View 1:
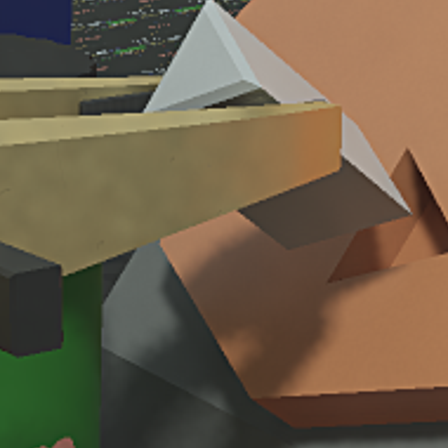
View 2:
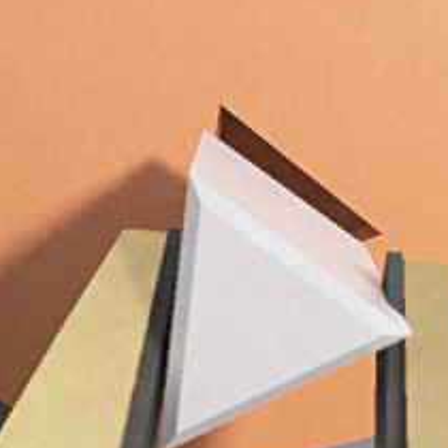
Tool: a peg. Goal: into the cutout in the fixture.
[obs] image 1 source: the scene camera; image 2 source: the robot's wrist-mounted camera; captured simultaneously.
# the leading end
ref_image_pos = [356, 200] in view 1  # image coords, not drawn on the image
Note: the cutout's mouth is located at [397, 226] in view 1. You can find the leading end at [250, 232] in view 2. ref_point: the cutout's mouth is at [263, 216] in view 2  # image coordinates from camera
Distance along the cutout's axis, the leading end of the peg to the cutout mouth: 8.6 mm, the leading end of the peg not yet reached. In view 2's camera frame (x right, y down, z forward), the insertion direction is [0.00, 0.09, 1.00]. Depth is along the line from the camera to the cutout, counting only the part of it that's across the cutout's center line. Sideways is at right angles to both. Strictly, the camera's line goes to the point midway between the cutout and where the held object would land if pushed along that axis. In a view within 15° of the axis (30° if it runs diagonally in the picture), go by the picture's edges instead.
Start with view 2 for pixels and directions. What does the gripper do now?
Tilt the peg's rear end 3° left, pivoting on its leading end. Twist it 3° clockwise, as seen from its rear end. Shift the peg 1.1 mm right. Then push it straight in.
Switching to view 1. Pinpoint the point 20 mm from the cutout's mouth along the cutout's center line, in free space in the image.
[315, 159]
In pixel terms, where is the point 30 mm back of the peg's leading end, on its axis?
[233, 98]
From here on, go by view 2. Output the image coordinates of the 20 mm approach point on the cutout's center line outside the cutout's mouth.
[256, 247]
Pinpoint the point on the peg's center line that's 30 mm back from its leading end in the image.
[253, 297]
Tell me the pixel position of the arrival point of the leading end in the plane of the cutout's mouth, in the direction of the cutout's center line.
[253, 220]
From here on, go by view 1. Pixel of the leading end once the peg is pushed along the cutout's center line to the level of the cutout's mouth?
[390, 227]
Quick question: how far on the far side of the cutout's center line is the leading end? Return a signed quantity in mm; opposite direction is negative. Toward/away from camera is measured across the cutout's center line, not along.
0.9
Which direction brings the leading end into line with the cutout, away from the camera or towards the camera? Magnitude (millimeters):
Towards, 0.9 mm
